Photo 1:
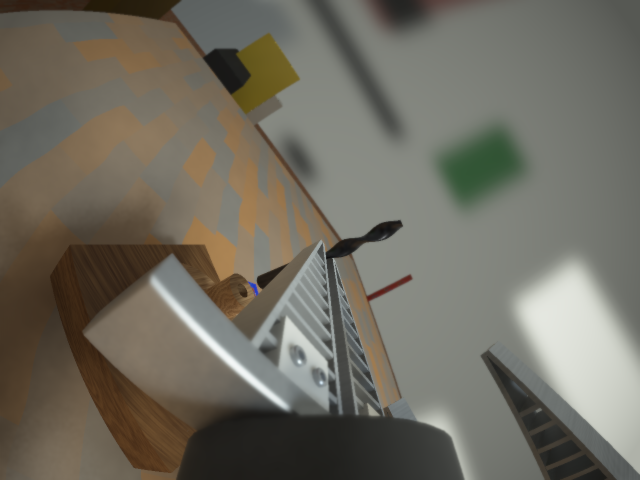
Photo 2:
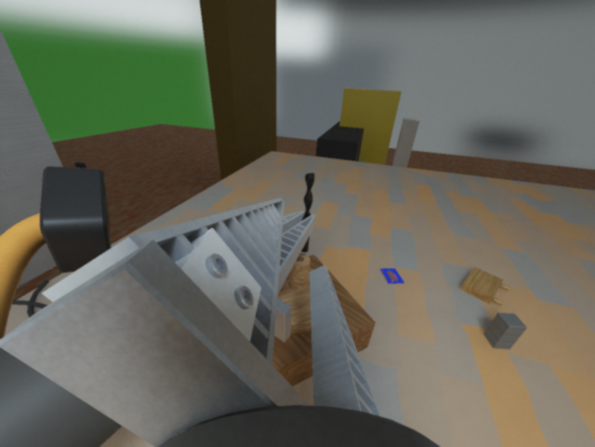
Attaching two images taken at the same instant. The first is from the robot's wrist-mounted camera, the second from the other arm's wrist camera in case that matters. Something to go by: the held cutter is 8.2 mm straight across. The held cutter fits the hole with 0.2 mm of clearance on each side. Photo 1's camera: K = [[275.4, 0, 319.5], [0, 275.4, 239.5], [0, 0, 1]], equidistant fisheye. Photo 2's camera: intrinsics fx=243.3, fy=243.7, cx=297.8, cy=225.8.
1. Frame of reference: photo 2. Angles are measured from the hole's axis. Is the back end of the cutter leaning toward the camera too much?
Yes
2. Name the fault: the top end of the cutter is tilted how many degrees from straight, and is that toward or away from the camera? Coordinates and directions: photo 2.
6 degrees toward the camera
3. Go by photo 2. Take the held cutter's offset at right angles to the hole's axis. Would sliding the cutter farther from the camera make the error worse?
Yes
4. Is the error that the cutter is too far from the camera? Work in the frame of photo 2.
Yes
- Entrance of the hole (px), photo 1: (242, 290)
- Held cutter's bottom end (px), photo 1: (260, 283)
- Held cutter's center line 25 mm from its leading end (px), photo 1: (298, 267)
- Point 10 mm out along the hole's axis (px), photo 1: (256, 283)
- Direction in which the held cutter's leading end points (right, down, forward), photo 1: [-0.88, 0.39, 0.26]
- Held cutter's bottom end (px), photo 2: (304, 250)
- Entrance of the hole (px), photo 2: (299, 259)
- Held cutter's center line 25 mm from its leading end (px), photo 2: (305, 230)
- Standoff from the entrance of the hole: 9.9 mm
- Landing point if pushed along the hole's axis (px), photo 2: (303, 258)
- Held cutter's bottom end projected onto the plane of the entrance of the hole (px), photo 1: (246, 290)
